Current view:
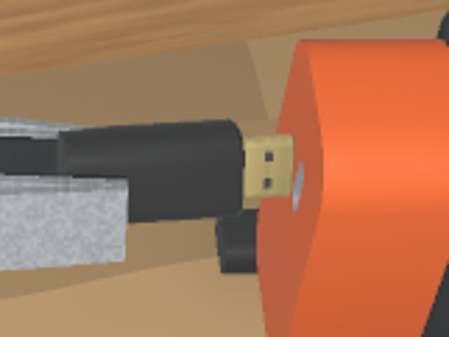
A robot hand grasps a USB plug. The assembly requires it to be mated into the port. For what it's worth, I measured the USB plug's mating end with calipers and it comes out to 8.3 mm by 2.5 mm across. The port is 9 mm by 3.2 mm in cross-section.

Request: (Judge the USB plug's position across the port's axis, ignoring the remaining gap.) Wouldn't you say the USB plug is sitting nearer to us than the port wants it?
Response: Yes
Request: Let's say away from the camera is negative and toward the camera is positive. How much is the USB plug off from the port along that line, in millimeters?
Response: +7.8 mm
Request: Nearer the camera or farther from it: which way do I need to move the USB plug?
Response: Farther from it.
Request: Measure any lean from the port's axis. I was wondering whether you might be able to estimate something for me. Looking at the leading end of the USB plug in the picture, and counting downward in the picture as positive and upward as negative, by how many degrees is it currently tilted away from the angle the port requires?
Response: -2.9°
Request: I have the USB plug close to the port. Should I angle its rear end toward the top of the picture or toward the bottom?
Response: Top
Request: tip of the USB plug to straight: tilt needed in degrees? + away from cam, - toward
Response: -4.6°
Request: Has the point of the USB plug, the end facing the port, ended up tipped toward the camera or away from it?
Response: Away from it
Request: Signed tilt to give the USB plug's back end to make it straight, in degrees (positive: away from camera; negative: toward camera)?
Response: +4.6°
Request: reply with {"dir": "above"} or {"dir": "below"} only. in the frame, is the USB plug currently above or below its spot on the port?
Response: {"dir": "above"}
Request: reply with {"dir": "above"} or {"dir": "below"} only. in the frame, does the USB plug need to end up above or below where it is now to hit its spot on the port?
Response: {"dir": "below"}
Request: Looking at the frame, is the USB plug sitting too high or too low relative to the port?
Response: Too high
